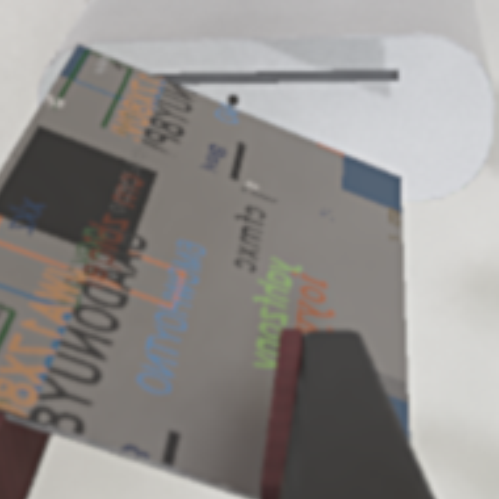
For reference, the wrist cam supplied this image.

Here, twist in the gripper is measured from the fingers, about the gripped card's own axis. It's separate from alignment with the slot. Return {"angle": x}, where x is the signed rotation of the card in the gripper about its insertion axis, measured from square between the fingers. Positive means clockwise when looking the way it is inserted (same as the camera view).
{"angle": 24.4}
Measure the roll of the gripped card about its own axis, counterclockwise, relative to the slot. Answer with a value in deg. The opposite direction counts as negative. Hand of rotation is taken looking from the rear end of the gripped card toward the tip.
-25.1
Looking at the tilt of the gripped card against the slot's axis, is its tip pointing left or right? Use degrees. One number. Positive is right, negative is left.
0.0
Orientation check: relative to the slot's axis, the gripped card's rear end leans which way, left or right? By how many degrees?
0.0 deg
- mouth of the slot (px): (231, 78)
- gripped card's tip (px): (243, 113)
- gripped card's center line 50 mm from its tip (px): (204, 276)
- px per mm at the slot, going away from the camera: 5.7
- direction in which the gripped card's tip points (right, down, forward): [0.02, -0.55, 0.83]
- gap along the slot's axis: 12.6 mm
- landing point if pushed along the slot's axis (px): (250, 83)
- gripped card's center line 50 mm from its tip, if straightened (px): (204, 276)
